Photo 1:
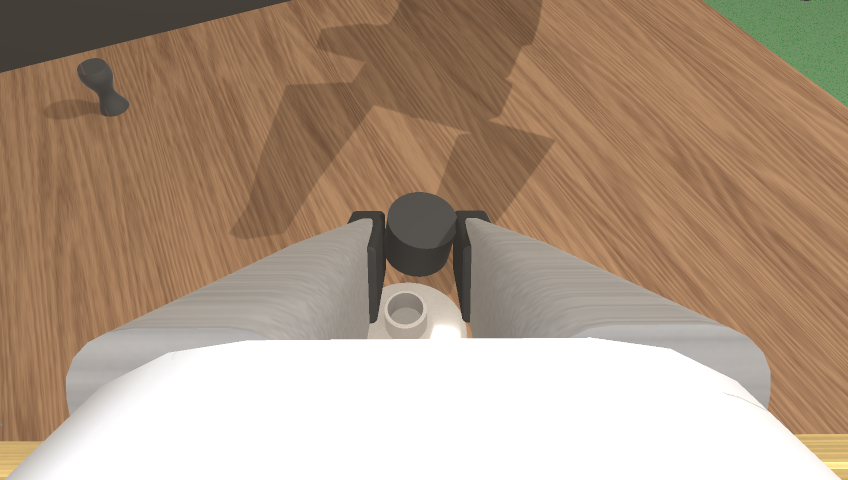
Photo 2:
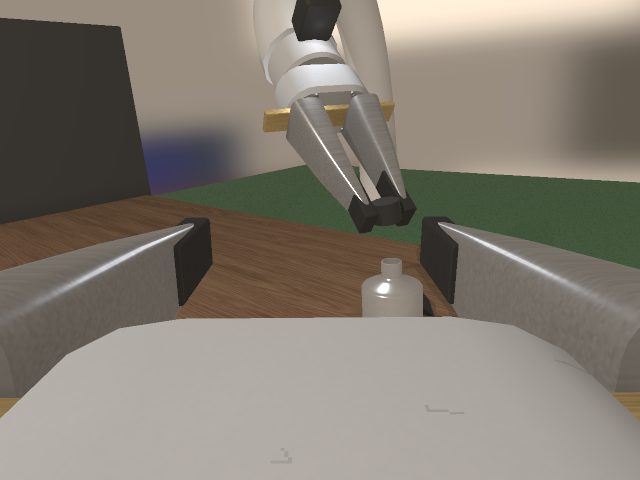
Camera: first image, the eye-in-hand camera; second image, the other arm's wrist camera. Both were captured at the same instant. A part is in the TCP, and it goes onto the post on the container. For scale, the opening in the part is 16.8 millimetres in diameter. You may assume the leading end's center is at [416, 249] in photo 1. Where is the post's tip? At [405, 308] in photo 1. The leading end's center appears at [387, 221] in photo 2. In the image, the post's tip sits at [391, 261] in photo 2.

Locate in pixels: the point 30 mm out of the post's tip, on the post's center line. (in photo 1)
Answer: [403, 262]
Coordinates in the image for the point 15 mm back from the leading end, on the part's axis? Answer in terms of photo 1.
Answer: [422, 220]
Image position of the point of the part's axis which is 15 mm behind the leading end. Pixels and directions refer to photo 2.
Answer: [384, 202]
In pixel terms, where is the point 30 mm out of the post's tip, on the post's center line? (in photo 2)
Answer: [390, 223]
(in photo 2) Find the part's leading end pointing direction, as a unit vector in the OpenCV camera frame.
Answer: [0.19, 0.92, 0.33]
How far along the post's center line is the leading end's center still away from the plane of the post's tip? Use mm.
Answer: 33.3 mm
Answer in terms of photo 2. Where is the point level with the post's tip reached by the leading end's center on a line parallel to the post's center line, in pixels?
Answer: [388, 263]
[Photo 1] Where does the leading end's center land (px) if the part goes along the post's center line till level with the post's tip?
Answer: [417, 300]
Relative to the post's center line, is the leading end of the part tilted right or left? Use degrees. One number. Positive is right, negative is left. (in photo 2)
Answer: 6.9
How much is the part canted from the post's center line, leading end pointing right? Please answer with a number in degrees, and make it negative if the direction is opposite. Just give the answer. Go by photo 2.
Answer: 6.9
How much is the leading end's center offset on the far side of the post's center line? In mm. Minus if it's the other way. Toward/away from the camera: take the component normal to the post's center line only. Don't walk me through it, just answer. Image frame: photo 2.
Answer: -4.8
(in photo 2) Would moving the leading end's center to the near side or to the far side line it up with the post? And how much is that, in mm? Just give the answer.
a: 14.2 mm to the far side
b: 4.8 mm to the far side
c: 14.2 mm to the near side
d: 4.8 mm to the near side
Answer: b
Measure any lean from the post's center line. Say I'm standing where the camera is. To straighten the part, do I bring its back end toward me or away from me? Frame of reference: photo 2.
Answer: Away
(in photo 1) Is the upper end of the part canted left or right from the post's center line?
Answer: Right
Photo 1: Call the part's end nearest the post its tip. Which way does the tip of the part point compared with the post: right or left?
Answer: Left
